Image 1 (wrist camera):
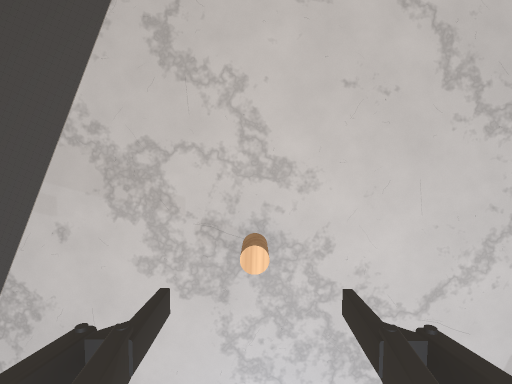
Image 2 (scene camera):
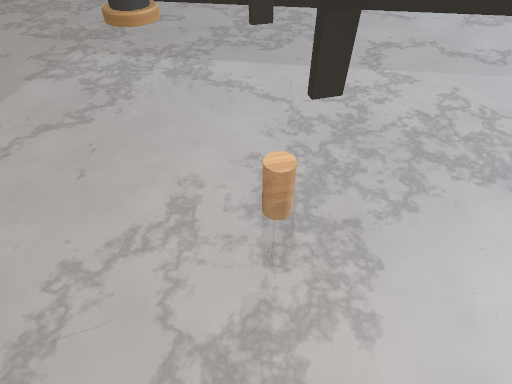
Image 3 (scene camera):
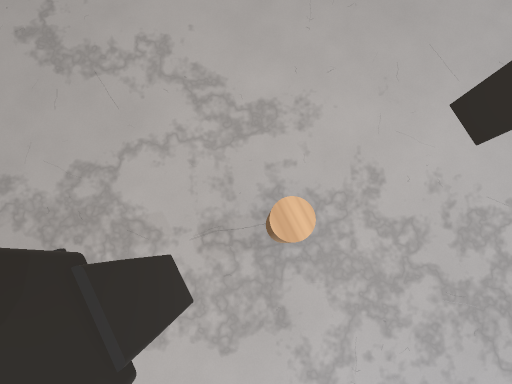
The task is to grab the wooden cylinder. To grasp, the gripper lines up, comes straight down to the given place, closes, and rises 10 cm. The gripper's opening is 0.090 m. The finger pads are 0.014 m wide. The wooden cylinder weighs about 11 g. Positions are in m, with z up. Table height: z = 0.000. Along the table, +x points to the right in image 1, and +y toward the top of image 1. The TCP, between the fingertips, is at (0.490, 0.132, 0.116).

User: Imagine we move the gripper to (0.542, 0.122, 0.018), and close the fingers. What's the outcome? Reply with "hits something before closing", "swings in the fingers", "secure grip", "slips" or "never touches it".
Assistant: hits something before closing

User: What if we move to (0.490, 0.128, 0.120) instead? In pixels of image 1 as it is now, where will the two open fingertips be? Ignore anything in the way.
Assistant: (168, 312) and (344, 312)

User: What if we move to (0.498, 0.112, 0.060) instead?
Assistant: (203, 294) and (329, 294)

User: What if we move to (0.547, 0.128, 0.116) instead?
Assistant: (278, 309) and (450, 310)

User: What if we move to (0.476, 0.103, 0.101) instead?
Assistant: (154, 338) and (309, 339)

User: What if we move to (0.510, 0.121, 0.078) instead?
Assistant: (216, 293) and (355, 293)

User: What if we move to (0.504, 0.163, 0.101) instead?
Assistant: (200, 236) and (359, 236)

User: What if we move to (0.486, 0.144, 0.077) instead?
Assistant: (180, 256) and (319, 257)
